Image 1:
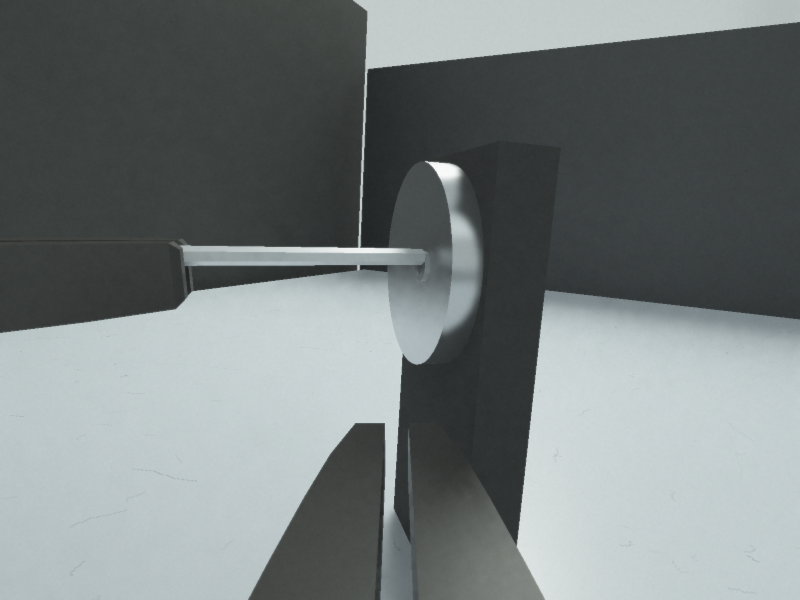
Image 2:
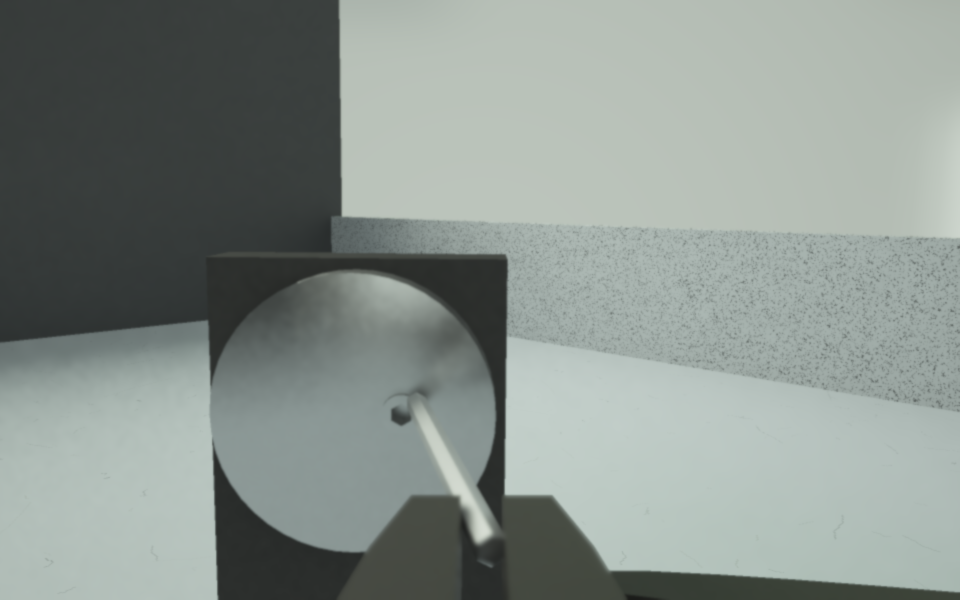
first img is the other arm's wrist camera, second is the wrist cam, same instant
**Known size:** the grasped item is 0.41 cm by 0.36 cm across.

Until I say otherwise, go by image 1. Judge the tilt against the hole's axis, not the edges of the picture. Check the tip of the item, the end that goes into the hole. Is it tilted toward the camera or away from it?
Away from it

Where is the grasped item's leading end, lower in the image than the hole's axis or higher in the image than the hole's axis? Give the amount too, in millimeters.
Higher, 2.4 mm

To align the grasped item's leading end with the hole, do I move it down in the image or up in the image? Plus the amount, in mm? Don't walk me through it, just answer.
Down, 2.4 mm

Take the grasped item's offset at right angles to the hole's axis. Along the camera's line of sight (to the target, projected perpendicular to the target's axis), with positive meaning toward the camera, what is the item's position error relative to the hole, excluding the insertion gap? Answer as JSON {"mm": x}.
{"mm": 3.2}

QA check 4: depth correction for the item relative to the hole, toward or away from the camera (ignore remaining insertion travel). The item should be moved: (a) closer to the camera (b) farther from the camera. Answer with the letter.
b

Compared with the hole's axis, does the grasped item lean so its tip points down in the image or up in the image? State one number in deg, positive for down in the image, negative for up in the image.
-1
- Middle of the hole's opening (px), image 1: [419, 266]
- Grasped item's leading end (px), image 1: [422, 256]
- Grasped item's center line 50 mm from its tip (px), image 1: [220, 255]
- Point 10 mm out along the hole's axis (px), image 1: [383, 265]
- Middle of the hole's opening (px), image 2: [401, 414]
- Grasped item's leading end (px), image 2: [416, 402]
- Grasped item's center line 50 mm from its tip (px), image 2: [463, 494]
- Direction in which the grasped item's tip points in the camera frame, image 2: [-0.21, -0.13, 0.97]
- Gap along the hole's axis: 0.5 mm
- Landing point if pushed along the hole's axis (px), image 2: [416, 401]
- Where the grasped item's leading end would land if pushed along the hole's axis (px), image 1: [424, 256]

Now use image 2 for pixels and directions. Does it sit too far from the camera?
No.
